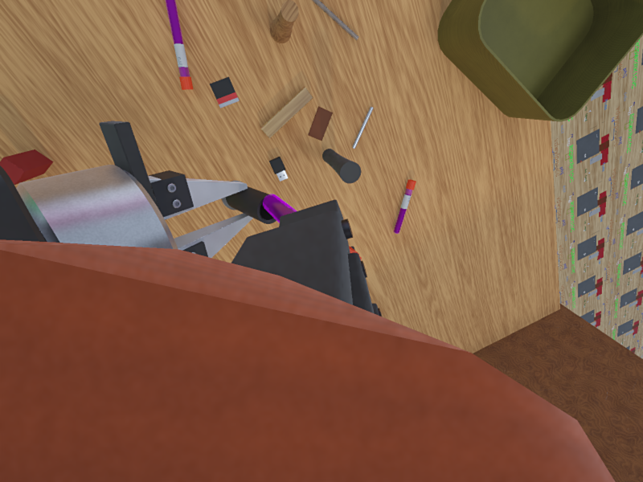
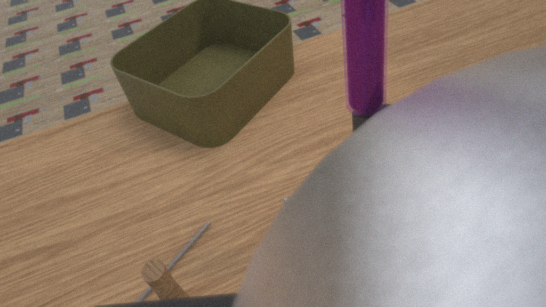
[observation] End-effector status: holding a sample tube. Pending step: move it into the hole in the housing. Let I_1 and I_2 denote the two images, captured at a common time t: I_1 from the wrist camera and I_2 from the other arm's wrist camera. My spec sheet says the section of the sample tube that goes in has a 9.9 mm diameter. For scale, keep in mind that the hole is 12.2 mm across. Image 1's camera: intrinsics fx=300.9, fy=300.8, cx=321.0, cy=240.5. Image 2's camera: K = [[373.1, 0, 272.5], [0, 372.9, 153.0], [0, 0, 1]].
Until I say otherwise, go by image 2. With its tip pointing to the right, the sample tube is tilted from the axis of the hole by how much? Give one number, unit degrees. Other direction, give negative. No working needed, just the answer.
-1
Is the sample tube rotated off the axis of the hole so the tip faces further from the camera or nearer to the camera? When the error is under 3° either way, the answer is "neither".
further
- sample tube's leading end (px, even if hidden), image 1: [271, 202]
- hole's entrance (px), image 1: [270, 210]
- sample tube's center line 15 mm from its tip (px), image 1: [278, 209]
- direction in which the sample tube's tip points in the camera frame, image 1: [-0.41, -0.34, 0.85]
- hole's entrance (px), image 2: [385, 110]
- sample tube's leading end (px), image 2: [365, 107]
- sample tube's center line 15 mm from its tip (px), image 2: [365, 49]
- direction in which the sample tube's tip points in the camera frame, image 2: [0.15, 0.81, 0.57]
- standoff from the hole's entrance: 1.4 mm
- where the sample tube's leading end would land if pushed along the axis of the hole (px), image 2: [366, 112]
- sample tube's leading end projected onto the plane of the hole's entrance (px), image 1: [269, 201]
